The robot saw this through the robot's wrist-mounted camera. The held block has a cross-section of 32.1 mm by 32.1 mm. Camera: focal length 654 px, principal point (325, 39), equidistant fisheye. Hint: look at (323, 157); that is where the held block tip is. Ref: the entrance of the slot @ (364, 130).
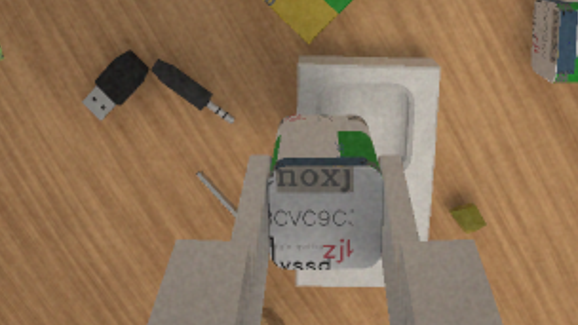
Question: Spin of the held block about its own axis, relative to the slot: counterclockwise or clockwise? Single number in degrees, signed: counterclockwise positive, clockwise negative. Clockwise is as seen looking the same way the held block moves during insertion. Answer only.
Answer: 1.4

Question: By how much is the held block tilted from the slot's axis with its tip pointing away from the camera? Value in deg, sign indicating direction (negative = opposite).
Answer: 0.3
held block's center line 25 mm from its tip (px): (324, 182)
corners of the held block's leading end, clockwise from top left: (278, 116), (367, 115), (365, 197), (280, 197)

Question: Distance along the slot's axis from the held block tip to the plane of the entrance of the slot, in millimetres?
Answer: Can't tell exactly at this size: about 18 to 45 mm. A closer look would help.
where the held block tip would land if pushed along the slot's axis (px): (323, 133)
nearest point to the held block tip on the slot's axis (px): (369, 154)
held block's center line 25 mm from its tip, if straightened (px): (323, 182)
